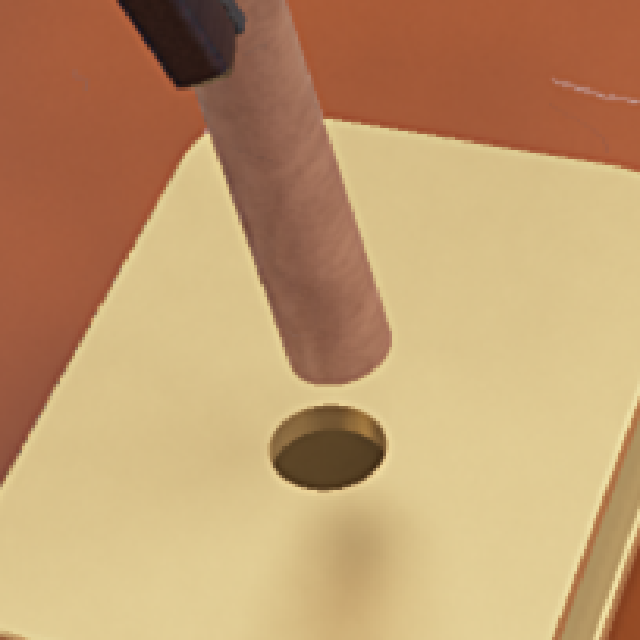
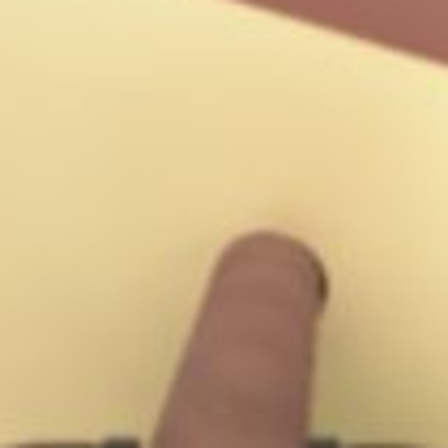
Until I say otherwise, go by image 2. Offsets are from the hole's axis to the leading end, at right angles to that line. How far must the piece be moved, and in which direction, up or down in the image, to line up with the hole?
2 mm down
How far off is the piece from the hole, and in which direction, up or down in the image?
2 mm up
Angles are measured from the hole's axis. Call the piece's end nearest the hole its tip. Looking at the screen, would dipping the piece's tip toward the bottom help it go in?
Yes
